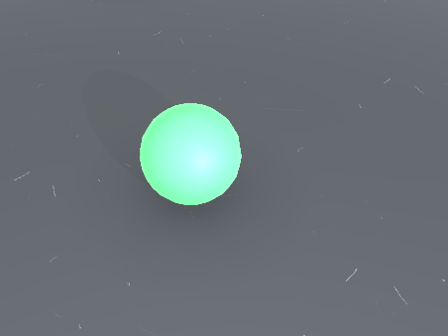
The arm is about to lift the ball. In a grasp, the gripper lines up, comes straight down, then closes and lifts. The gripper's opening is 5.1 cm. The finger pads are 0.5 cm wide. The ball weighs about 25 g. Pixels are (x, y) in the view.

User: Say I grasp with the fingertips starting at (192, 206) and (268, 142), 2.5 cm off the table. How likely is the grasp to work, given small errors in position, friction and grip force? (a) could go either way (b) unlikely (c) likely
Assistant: b
